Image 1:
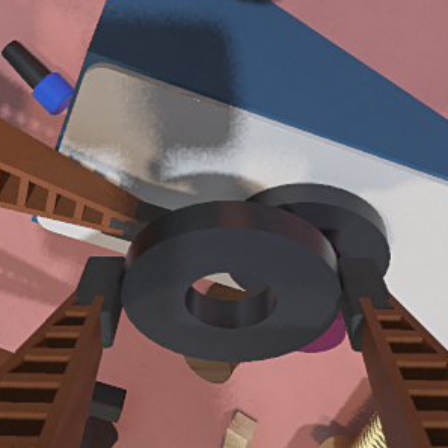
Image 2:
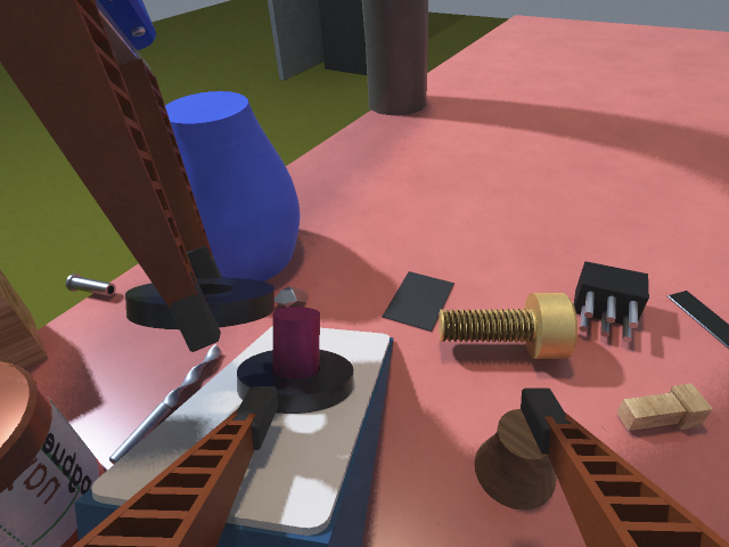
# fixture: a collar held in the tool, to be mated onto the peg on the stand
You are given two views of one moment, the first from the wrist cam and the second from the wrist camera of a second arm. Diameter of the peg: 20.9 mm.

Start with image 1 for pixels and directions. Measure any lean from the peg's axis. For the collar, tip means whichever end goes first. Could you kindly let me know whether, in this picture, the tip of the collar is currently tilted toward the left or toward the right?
The tip is tilted toward the left.
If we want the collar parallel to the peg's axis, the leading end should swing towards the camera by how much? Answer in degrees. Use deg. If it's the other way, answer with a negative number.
0
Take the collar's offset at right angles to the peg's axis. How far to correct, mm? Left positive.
-20.8 mm
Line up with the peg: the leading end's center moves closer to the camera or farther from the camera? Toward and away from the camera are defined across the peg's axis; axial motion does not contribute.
farther
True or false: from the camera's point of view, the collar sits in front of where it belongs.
True
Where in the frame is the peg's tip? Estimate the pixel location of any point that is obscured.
(308, 332)
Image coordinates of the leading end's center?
(230, 273)
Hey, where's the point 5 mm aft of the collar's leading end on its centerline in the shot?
(230, 290)
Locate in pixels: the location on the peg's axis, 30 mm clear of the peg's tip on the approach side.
(314, 437)
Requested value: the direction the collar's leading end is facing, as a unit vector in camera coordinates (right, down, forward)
[0.05, -0.61, 0.79]
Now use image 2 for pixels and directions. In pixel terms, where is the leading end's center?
(203, 310)
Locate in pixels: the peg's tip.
(296, 313)
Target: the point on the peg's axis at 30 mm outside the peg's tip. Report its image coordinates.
(297, 246)
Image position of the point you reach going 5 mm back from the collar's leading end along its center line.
(203, 297)
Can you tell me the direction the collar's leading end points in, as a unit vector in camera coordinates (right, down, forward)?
[-0.02, 0.99, 0.16]
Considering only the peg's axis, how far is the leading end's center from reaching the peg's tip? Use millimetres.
8.9 mm
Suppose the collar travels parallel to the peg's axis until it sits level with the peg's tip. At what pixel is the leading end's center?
(204, 333)
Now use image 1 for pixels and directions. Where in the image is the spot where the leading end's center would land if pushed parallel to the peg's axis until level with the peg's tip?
(231, 244)
